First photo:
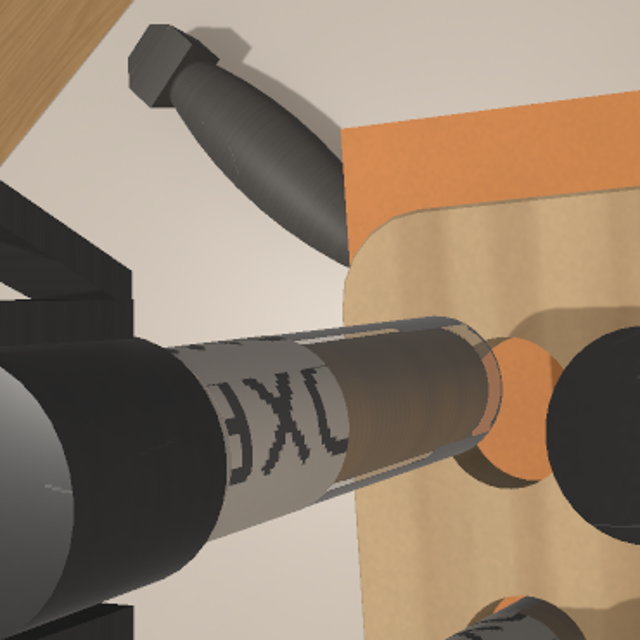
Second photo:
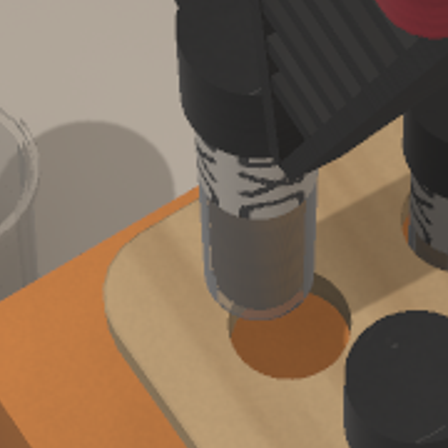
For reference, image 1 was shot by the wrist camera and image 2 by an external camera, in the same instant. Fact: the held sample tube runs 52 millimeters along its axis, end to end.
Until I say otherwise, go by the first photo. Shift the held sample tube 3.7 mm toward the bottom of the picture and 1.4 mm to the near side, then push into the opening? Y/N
No. Swing the held sample tube's tail end 2 degrees toward the top of the picture, pivoting on its tip. Then make that move, and push it straight in.
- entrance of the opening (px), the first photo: x=506, y=412
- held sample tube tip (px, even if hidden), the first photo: x=443, y=385
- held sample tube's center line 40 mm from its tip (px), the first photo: x=124, y=458
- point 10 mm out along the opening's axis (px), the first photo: x=456, y=423
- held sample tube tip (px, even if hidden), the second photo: x=259, y=274
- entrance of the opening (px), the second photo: x=289, y=323
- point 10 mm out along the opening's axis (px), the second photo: x=287, y=284
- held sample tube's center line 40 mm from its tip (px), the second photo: x=257, y=93
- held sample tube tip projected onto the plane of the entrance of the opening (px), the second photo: x=261, y=309
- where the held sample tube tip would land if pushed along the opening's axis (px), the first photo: x=488, y=378
